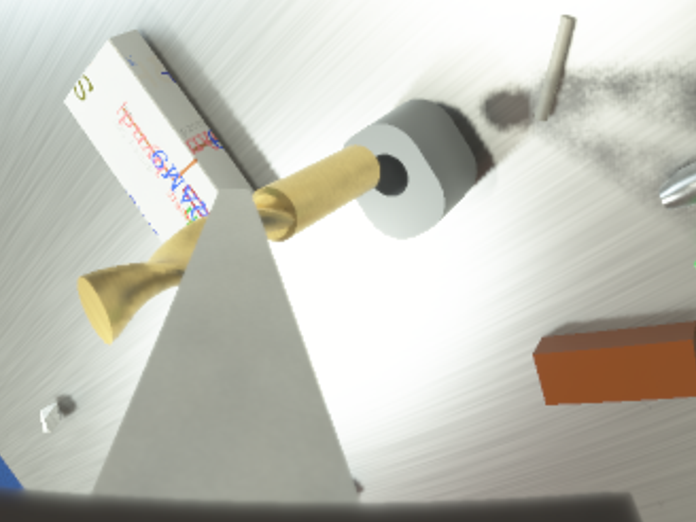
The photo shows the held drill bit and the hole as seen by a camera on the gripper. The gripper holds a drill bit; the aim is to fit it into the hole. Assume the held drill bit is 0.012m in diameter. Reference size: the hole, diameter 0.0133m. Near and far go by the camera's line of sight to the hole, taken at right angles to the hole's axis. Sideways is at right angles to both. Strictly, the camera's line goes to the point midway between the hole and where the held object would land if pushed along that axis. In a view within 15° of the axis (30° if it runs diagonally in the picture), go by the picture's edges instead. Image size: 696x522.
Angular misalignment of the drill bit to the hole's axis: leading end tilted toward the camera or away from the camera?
Away
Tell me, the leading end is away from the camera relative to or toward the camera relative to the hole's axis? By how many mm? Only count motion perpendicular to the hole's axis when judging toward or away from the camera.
Toward, 17.3 mm
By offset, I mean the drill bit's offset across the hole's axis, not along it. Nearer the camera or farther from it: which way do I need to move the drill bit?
Farther from it.
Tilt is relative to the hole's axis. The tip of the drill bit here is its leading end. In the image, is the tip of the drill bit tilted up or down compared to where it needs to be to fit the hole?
down
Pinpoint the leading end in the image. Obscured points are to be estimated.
x=360, y=167
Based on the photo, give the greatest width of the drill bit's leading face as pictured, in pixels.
39 px
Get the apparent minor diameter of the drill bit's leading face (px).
33 px
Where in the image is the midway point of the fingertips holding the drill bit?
x=233, y=228
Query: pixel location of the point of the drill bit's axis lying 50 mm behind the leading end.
x=238, y=233
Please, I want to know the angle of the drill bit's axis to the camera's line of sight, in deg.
32 degrees
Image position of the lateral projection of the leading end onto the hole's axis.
x=332, y=219
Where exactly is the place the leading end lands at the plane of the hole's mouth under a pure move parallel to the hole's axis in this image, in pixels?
x=415, y=127
